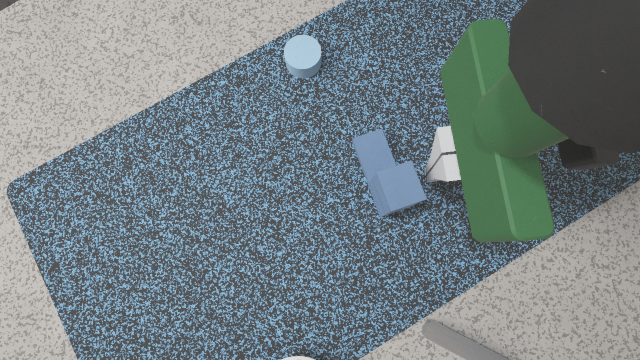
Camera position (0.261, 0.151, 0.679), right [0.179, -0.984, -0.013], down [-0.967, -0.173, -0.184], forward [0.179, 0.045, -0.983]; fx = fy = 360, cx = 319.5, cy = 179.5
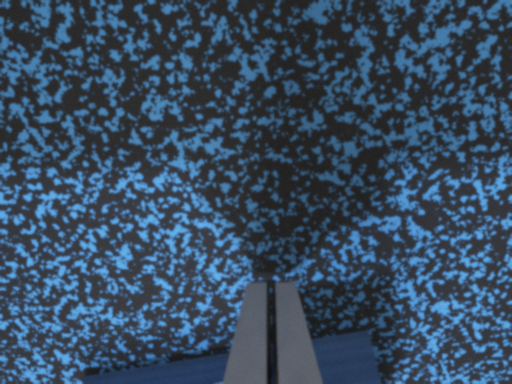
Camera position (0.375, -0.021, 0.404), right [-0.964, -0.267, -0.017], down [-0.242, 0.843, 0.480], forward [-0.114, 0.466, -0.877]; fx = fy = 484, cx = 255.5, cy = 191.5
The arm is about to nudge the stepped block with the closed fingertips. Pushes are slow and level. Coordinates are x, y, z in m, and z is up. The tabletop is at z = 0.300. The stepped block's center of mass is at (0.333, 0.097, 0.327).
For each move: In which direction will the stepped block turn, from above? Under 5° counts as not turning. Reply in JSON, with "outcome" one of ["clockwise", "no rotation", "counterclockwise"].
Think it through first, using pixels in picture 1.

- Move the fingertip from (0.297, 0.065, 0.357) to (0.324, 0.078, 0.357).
Center of mass: (390, 184)
Path: (426, 224) to (416, 191)
Looking along the push, its line passes 0.014 m right of the center of mass.
Pushing on the right turns it counterclockwise.
Answer: {"outcome": "counterclockwise"}
